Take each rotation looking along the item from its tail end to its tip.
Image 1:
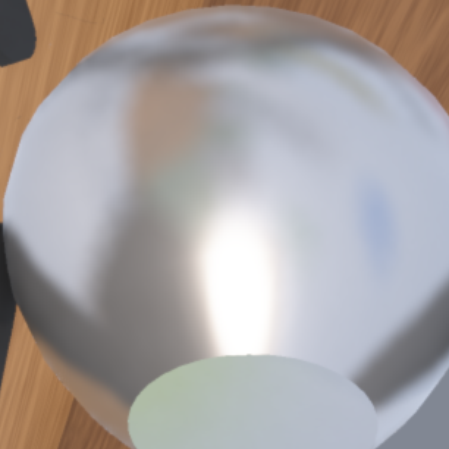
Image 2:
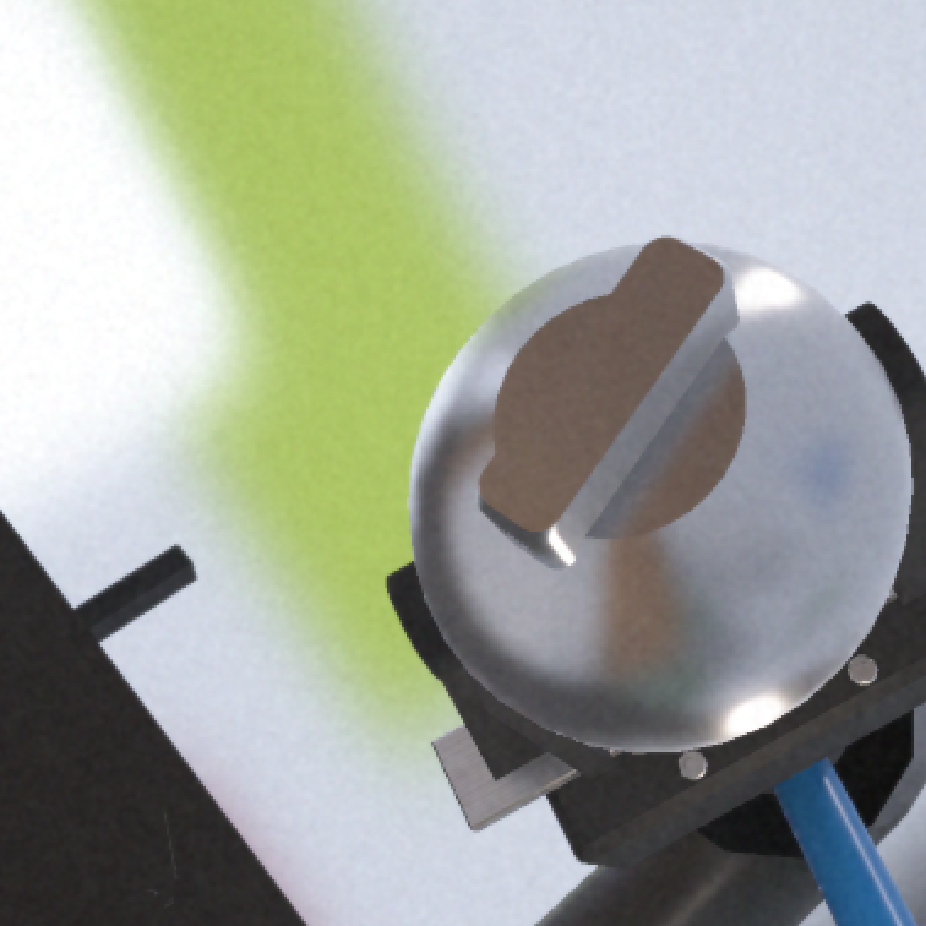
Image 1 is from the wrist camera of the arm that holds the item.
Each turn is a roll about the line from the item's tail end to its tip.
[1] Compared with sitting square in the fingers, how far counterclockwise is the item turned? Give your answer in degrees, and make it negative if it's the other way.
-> -27
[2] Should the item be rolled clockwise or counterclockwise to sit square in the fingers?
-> counterclockwise
